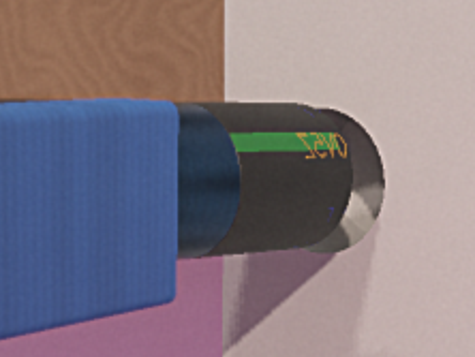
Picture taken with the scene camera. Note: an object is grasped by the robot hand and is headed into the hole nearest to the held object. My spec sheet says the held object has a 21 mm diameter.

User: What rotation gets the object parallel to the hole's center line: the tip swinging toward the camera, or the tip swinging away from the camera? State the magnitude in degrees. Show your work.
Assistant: If it were straight, the object would be seen about 33° from end-on
It's seen about 37° from end-on
Its back end leans 37 - 33 = 4° away from the camera, so its tip points toward the camera
Final answer: Away, 4°

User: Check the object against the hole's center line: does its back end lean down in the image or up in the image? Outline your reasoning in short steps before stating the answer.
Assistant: Tip at (295, 176)
20 mm back along its center line: (206, 179)
If it were straight, that would be at (216, 187)
The difference has a component of 8.6 px up in the image
At about 7.41 px/mm, that's 8.6 / 7.41 = 1.2 mm
Its back end leans asin(1.2 / 20) = 3° that way, so its tip points down in the image
Final answer: Up

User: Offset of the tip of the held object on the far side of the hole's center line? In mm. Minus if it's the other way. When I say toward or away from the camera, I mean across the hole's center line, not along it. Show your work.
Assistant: Tip at (295, 176), hole at (321, 181)
Gap along the axis ≈ 7.4 mm
Pushed straight in, it lands at (321, 172)
Its miss has a component of 1.6 px toward the camera
Scale that way ≈ 5.71 px/mm
Offset = 1.6 / 5.71 = 0.3 mm
Final answer: -0.3

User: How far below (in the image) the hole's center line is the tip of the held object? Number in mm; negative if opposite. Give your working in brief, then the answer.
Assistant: Tip at (295, 176), hole at (321, 181)
Gap along the axis ≈ 7.4 mm
Pushed straight in, it lands at (321, 172)
Its miss has a component of 8.6 px up in the image
Scale that way ≈ 6.75 px/mm
Offset = 8.6 / 6.75 = 1.3 mm
Final answer: -1.3

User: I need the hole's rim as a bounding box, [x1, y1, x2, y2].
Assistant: [260, 107, 384, 253]

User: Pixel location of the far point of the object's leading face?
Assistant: (239, 184)

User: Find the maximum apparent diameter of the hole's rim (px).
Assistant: 146 px

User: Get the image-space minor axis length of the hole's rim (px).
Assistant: 123 px

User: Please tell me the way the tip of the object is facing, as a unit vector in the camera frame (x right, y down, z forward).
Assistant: [0.62, -0.12, 0.78]

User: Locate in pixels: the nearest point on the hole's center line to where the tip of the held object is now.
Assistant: (294, 185)
